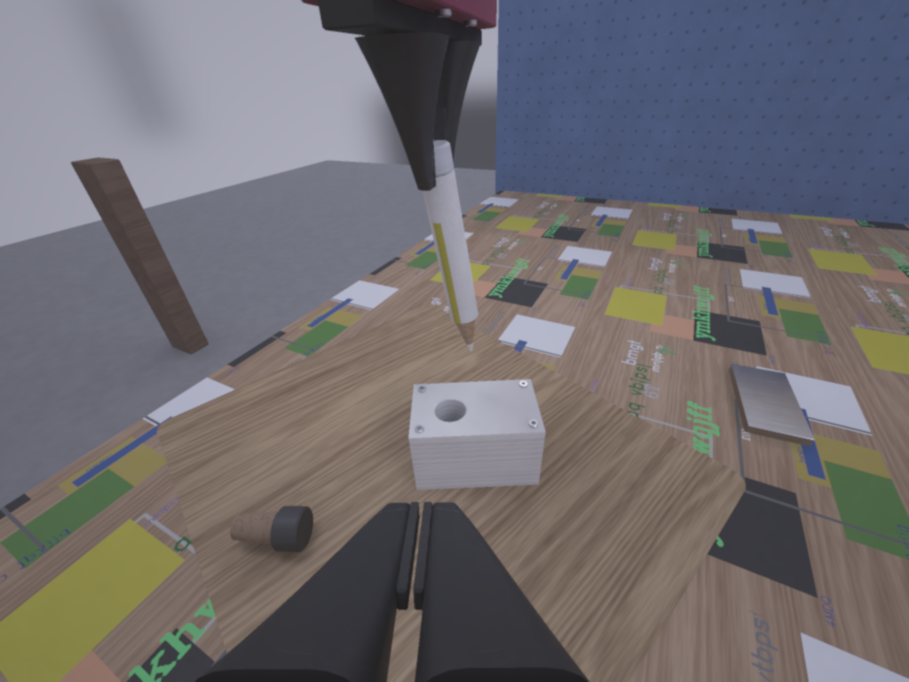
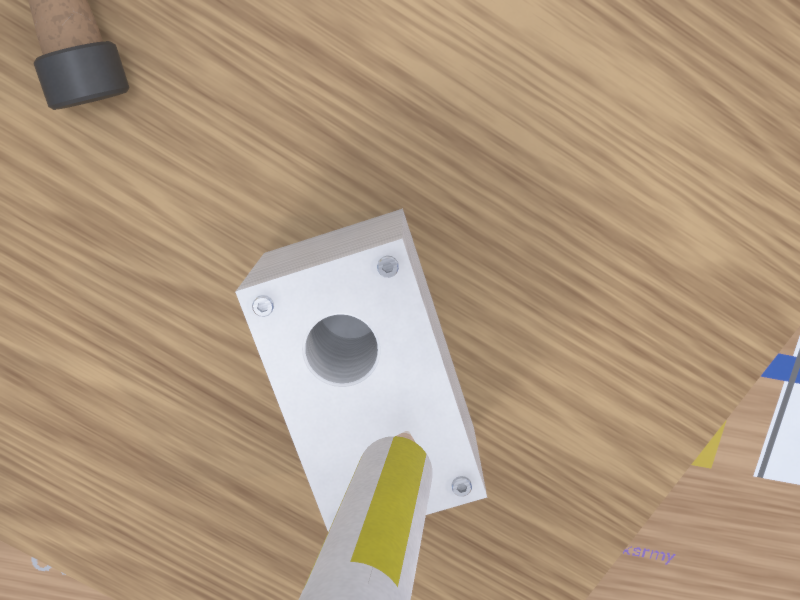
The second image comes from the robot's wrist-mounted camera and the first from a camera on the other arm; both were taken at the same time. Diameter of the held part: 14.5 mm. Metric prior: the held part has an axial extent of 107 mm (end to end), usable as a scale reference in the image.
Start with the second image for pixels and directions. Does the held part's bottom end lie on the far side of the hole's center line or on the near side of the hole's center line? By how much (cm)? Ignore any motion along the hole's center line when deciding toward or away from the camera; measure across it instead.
0.70 cm to the far side

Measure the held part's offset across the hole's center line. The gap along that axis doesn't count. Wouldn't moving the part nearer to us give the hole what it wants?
Yes

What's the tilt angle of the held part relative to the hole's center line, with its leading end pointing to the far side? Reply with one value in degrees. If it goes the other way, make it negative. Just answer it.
6

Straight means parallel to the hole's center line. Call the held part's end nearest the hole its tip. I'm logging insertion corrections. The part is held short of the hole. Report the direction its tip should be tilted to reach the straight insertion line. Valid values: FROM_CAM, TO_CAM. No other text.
TO_CAM

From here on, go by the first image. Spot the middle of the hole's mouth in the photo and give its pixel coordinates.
(450, 409)

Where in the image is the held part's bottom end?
(471, 350)

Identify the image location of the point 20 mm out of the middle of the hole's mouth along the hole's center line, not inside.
(448, 383)

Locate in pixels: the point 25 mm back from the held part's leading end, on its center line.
(464, 314)

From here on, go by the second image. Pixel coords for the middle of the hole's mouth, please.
(341, 350)

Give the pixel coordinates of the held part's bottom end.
(406, 433)

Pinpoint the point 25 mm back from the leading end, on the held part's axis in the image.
(394, 473)

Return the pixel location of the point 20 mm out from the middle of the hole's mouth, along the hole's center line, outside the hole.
(335, 377)

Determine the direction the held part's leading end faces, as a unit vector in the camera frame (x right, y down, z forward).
[0.10, -0.15, 0.98]

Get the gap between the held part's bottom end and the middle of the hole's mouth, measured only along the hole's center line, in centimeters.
3.21

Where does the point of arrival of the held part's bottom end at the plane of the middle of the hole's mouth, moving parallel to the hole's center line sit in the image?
(406, 382)

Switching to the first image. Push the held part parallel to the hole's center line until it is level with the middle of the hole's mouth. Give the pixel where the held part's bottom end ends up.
(471, 393)

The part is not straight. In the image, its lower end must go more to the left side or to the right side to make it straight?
left

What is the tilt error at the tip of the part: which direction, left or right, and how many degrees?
Right, 8°

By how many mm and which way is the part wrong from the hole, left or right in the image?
13.3 mm right

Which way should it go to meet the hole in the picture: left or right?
Left

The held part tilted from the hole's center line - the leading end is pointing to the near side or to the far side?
far side
